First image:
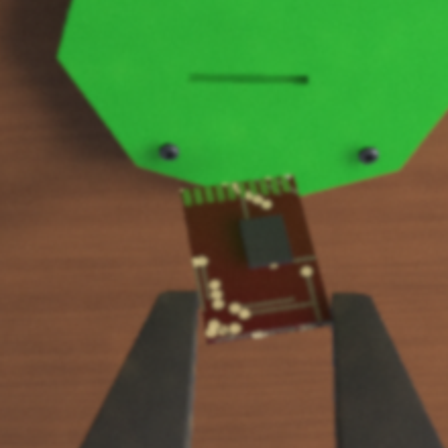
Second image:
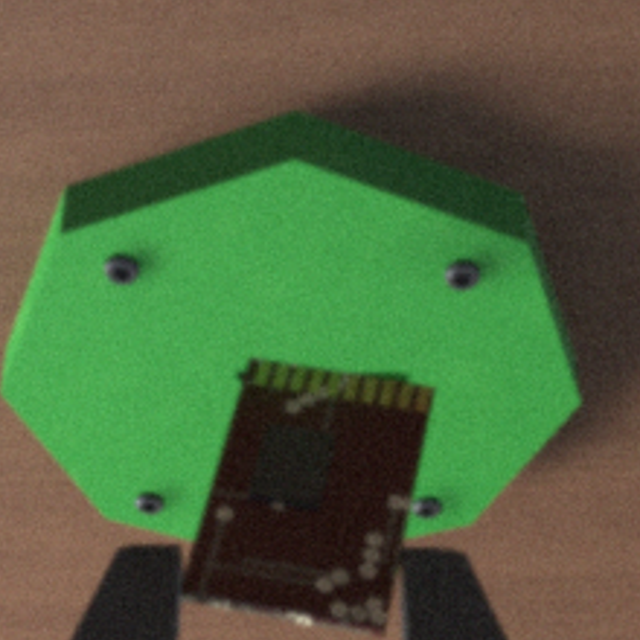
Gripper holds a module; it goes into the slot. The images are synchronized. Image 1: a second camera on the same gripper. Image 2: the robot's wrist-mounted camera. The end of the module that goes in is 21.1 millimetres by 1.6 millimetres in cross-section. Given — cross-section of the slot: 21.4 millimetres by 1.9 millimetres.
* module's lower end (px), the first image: [237, 184]
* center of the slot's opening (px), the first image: [247, 78]
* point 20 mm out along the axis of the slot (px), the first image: [245, 162]
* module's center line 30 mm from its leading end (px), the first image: [267, 318]
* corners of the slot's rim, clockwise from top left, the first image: [186, 73], [308, 75], [308, 84], [187, 82]
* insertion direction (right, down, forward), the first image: [0.01, -0.86, 0.51]
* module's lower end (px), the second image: [342, 375]
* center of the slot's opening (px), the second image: [322, 377]
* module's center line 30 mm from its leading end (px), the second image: [286, 592]
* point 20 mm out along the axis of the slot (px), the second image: [322, 505]
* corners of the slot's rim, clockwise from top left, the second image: [236, 370], [409, 373], [408, 383], [236, 381]
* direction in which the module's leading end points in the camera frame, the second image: [0.21, -0.84, 0.51]
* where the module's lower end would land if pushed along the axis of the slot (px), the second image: [341, 296]
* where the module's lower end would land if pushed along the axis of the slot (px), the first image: [238, 136]

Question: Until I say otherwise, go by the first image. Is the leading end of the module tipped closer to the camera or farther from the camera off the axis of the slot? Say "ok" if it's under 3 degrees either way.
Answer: ok

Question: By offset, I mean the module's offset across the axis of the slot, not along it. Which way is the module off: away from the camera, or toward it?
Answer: away

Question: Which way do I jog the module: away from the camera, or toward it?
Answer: toward
